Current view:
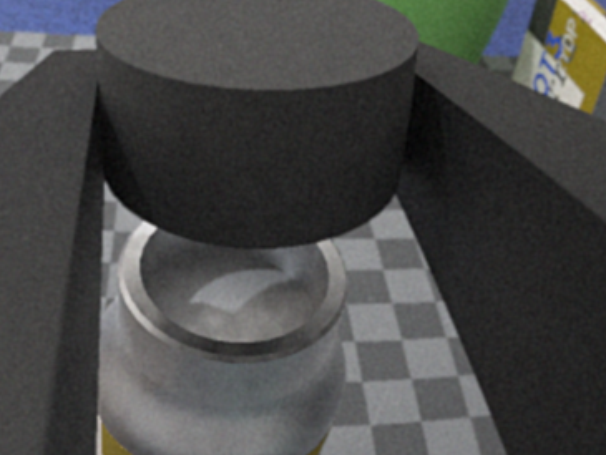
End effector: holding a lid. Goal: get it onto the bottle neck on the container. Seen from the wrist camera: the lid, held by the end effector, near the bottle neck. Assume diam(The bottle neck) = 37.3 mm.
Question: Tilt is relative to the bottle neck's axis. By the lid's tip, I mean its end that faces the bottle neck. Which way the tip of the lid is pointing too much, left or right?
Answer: It points too much to the right.

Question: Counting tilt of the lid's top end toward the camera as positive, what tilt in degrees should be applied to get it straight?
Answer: 8°

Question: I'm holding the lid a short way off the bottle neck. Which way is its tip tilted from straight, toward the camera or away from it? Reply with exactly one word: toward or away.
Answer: toward
